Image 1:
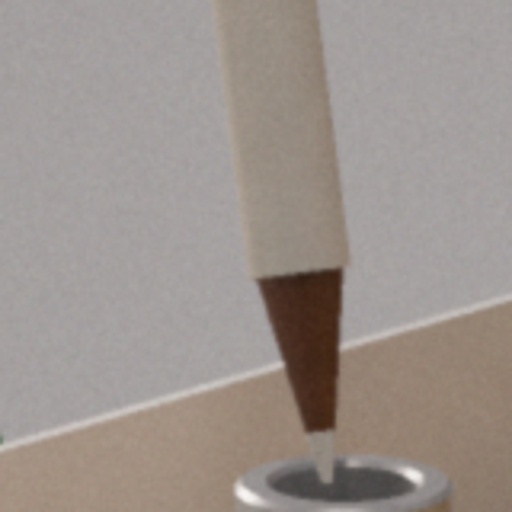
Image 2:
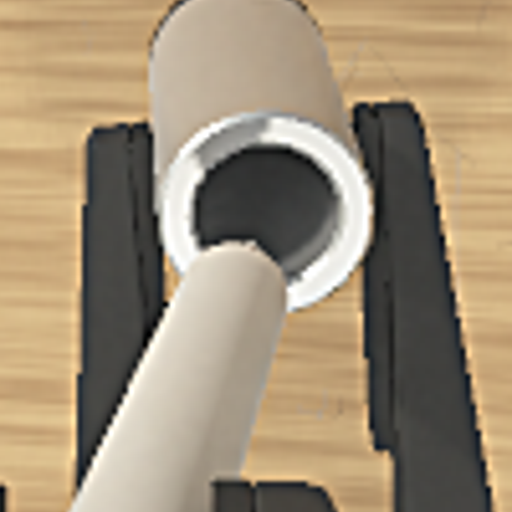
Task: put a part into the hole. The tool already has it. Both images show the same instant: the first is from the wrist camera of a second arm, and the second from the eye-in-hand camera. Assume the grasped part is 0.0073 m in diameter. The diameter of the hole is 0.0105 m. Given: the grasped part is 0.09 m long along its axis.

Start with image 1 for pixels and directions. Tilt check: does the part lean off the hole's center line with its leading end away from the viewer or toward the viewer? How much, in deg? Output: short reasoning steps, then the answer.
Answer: If it were straight, the part would be seen about 74° from end-on
It's seen about 83° from end-on
Its rear end leans 83 - 74 = 9° away from the viewer, so its leading end points toward the viewer
Answer: 9° toward

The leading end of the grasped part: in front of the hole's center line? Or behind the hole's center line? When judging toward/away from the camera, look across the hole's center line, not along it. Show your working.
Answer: Image 1: leading end at (327,482), hole at (344,479)
Image 2: leading end at (252,248), hole at (266,216)
Let g be the gap along the axis, d the offset away from image 1's camera, and s the offset to the right in image 1
s ≈ -1.2 mm
In image 1 it looks -0.2 mm out along the axis: 0.96 g + 0.27 d = -0.2
In image 2 it looks 2.1 mm out along the axis: 0.34 g - 0.94 d + 0.09 s = 2.1
Solving: g = 0.4 mm, d = -2.2 mm
Answer: in front

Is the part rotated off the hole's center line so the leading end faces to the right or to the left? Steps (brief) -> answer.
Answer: Leading end at (327,482)
30 mm back along its center line: (271,55)
If it were straight, that would be at (326,46)
The difference has a component of 57.0 px to the left
At about 14.72 px/mm, that's 57.0 / 14.72 = 3.9 mm
Its rear end leans asin(3.9 / 30) = 7° that way, so its leading end points to the right
Answer: right
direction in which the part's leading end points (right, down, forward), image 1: [0.13, 0.99, 0.04]
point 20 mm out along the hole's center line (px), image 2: (286,320)
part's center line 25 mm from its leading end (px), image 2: (219,336)
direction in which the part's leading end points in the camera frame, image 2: [0.16, -0.14, 0.98]
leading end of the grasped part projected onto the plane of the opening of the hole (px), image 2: (252,246)
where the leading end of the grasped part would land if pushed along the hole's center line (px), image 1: (327,488)
